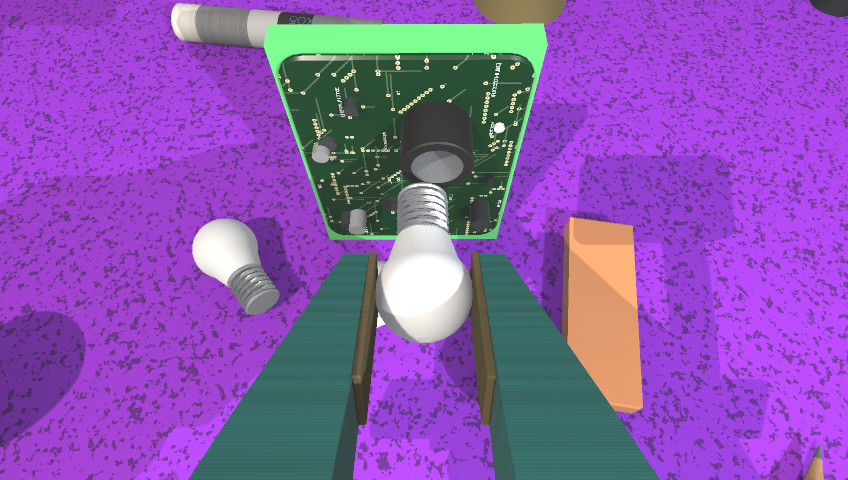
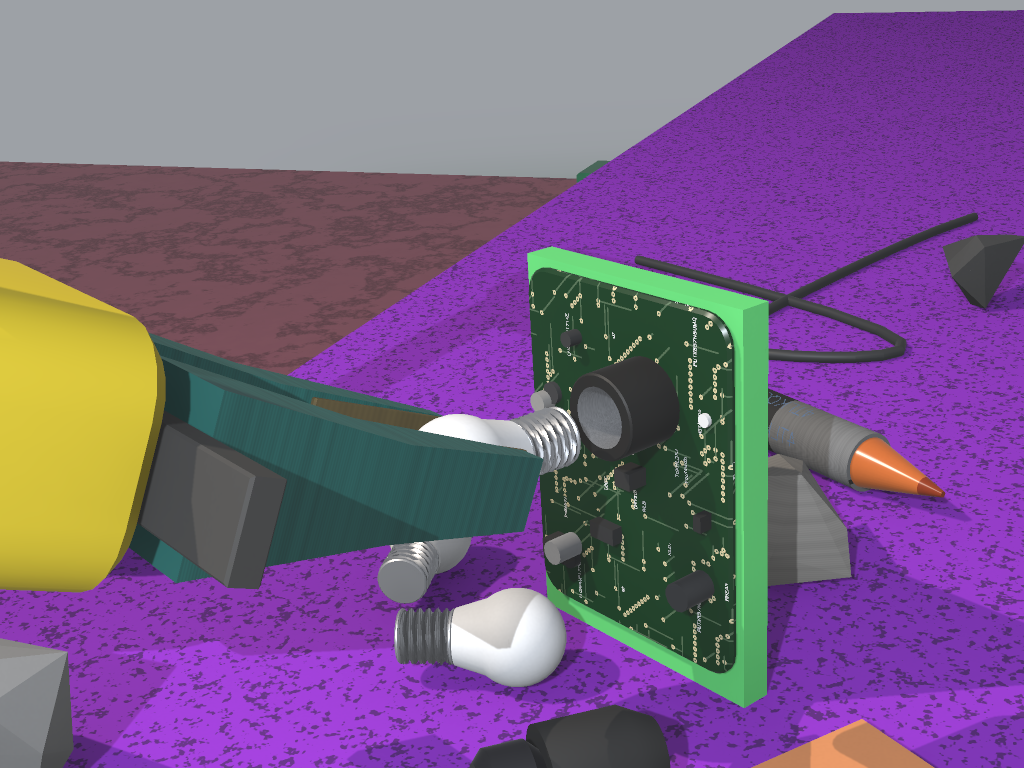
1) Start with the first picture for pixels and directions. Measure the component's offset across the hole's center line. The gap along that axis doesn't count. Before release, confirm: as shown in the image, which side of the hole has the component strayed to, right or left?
Left

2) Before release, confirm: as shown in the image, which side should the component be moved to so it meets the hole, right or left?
Right

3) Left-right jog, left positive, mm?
-4.2 mm

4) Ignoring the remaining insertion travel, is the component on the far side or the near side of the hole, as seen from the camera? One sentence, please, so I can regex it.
It is on the far side.

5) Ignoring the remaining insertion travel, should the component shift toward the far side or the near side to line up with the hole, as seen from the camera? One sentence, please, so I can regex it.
It should shift toward the near side.

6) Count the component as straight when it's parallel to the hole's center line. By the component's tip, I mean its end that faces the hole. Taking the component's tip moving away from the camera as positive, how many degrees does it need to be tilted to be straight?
-2°

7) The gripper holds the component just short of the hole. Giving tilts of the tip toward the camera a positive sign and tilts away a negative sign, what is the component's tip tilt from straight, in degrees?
-2°
